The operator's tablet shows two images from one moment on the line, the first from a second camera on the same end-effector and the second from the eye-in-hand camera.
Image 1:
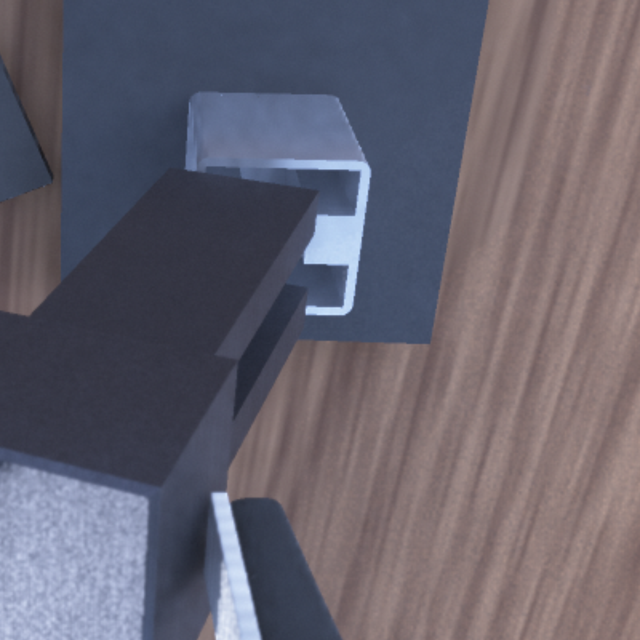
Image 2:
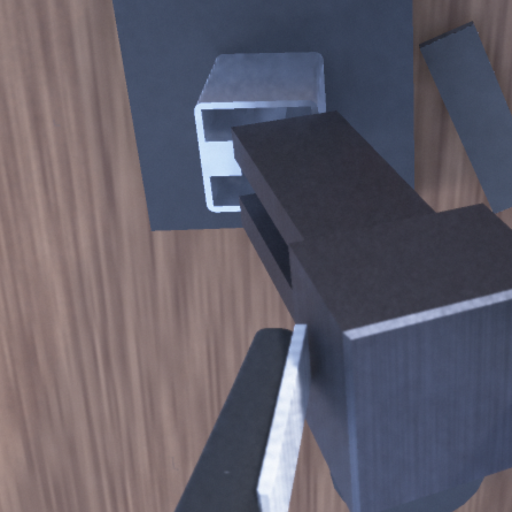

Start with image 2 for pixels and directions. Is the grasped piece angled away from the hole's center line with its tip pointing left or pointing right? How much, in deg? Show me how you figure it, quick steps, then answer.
Tip at (289, 168)
50 mm back along its center line: (353, 256)
If it were straight, that would be at (273, 269)
The difference has a component of 76.3 px right
At about 4.7 px/mm, that's 76.3 / 4.7 = 16.2 mm
Its back end leans asin(16.2 / 50) = 19° that way, so its tip points left
Answer: Left, 19 degrees
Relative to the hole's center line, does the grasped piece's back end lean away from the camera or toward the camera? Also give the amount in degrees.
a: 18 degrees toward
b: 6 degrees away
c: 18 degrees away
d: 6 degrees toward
d
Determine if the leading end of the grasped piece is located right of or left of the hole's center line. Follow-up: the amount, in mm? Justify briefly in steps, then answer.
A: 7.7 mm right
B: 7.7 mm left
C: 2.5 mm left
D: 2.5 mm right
Tip at (289, 168), hole at (261, 157)
Gap along the axis ≈ 6.1 mm
Pushed straight in, it lands at (290, 158)
Its miss has a component of 29.2 px right
Scale that way ≈ 3.81 px/mm
Offset = 29.2 / 3.81 = 7.7 mm
Answer: A
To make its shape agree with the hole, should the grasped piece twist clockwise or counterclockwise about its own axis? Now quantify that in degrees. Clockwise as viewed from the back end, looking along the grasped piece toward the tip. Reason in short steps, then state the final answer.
Across its tip, its midline runs from (236, 177) to (339, 159)
Matched to the hole, that would run from (236, 177) to (339, 159)
So it's rolled about 0°
Answer: 0 degrees
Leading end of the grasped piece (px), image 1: (237, 248)
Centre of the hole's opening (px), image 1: (276, 238)
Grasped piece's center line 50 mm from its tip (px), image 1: (146, 375)
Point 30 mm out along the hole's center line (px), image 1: (293, 311)
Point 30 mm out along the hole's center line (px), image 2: (249, 210)
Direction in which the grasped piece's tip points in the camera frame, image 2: [-0.41, -0.42, 0.81]
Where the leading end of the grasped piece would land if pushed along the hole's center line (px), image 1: (235, 235)
